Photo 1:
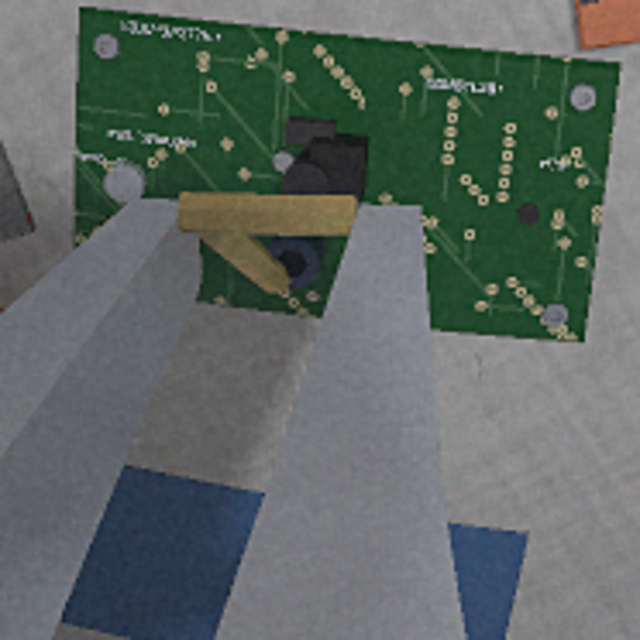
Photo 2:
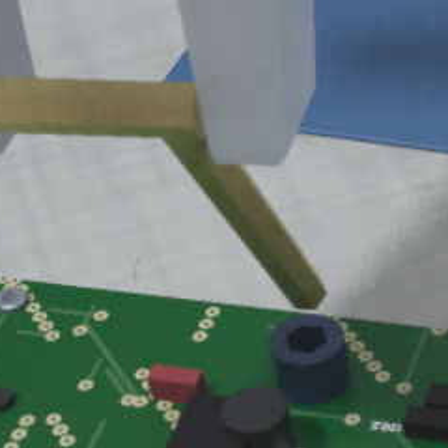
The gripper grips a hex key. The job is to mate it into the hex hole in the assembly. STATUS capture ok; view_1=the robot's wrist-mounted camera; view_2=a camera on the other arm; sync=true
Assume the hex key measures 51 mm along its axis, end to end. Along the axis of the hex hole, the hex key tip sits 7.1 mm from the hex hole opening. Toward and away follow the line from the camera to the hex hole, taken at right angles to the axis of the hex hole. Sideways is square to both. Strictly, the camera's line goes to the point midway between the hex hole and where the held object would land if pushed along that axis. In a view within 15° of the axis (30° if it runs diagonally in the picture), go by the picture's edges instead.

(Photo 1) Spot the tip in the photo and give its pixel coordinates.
(276, 280)
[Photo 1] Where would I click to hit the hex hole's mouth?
(291, 263)
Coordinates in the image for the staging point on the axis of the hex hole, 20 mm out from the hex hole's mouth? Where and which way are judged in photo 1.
(269, 314)
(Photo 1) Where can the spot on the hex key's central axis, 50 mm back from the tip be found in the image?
(200, 210)
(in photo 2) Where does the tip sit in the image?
(307, 293)
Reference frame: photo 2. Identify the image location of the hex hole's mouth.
(306, 338)
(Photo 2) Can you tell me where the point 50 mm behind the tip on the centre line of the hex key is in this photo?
(169, 104)
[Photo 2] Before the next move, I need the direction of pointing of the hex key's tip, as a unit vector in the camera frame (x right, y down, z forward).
[0.09, 0.19, 0.98]
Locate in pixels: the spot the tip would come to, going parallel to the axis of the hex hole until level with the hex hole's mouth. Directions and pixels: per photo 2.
(316, 339)
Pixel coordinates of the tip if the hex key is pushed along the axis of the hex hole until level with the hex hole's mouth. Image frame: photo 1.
(284, 263)
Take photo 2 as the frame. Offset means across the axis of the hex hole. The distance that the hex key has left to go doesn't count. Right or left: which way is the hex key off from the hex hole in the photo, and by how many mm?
Right, 1 mm
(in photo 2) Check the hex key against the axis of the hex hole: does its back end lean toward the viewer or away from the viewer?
Toward
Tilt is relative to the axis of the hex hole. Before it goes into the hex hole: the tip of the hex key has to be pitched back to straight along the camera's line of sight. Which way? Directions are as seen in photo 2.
Toward the lens
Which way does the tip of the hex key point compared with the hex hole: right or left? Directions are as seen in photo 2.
Right
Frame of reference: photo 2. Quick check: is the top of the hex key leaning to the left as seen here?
Yes.
